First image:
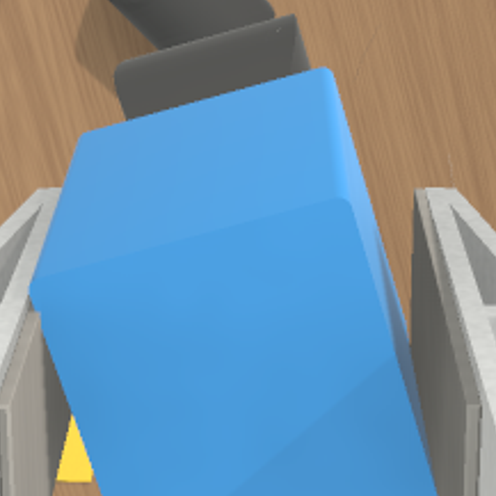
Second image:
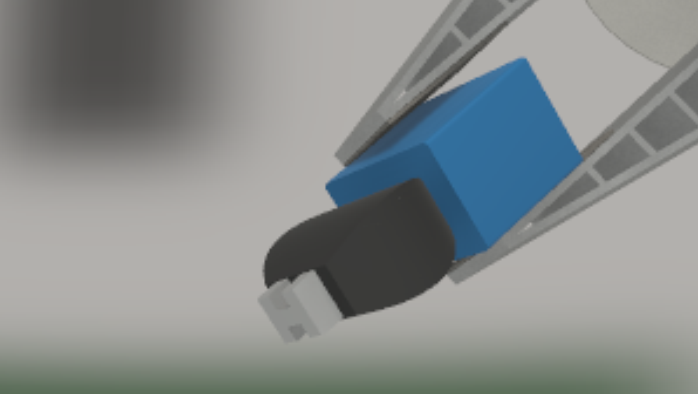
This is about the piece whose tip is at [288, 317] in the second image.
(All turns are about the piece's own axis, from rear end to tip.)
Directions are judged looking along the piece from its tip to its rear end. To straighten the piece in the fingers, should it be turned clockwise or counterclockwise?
Counterclockwise
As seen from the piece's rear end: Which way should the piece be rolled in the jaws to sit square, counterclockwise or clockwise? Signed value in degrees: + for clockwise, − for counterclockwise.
16
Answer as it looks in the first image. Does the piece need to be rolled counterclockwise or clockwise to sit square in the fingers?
Clockwise
